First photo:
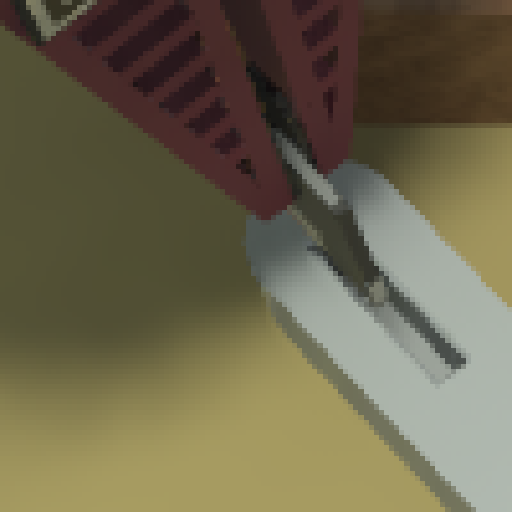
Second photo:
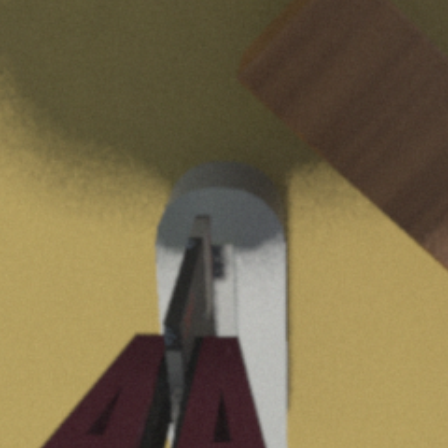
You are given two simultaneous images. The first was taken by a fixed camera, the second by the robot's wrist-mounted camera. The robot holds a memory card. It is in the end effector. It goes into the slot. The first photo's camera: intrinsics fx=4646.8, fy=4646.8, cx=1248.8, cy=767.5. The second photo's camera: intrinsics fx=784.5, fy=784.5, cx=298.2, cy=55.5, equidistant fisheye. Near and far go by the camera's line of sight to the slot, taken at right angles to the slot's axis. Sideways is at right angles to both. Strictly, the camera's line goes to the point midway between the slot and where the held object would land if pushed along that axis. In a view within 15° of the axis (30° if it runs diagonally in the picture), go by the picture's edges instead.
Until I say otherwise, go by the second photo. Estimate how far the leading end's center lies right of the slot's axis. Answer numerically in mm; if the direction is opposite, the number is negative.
-3.2

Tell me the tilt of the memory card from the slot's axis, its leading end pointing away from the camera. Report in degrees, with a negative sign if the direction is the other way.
-5

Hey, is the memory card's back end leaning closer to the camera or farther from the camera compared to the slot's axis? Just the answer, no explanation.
Farther

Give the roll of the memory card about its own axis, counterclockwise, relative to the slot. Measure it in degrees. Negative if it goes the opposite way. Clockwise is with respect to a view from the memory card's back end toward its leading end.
0

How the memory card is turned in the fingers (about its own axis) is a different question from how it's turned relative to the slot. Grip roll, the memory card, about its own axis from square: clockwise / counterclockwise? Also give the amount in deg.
0 deg

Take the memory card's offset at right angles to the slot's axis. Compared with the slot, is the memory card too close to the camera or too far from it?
Too close

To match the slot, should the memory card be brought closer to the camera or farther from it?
Farther
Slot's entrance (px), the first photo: [387, 301]
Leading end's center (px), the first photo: [324, 240]
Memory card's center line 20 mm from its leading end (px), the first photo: [297, 180]
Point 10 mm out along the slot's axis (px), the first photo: [373, 266]
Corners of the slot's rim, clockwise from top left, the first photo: [310, 243], [337, 222], [465, 358], [438, 380]
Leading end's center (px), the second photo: [206, 283]
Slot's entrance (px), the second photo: [220, 318]
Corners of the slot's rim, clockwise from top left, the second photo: [204, 245], [231, 245], [236, 384], [210, 384]
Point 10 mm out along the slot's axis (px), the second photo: [217, 345]
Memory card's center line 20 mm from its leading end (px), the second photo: [190, 353]
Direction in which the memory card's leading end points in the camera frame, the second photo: [0.00, -0.21, 0.98]
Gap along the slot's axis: 6.2 mm
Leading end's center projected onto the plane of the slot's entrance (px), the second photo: [209, 268]
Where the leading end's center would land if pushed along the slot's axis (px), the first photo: [333, 261]

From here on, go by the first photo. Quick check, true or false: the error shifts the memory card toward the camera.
False

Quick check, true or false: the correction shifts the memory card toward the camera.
True
